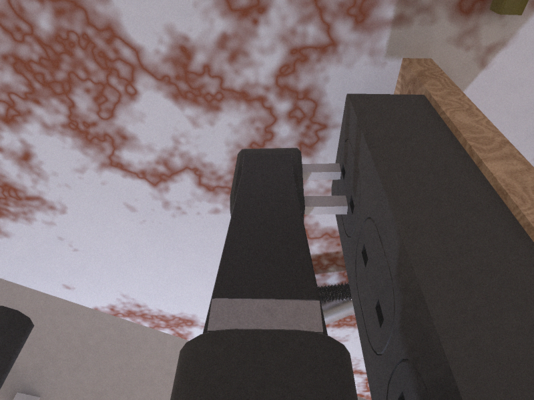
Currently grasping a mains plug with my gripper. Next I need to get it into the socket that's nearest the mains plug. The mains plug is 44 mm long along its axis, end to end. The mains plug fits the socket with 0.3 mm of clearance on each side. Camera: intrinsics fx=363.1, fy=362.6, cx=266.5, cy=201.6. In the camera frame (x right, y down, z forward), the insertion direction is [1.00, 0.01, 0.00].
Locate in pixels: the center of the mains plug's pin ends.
[344, 187]
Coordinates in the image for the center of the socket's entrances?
[347, 187]
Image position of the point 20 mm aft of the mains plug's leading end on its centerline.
[294, 187]
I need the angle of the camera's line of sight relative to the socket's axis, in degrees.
78
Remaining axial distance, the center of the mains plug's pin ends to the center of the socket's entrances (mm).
1.9 mm
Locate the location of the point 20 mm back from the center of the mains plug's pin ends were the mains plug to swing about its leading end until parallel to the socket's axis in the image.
[294, 186]
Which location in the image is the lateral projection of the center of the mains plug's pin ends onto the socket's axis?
[342, 187]
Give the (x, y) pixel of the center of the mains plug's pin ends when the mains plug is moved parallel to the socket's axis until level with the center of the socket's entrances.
[348, 187]
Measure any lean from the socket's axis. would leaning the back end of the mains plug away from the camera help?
no
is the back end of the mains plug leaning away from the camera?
yes
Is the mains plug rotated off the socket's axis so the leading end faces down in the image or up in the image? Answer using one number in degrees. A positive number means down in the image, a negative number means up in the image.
-2
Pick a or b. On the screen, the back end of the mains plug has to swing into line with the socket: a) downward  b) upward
b
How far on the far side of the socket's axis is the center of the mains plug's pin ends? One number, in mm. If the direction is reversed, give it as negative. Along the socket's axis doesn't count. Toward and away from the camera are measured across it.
-2.7
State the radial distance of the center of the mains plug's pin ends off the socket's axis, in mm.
2.7
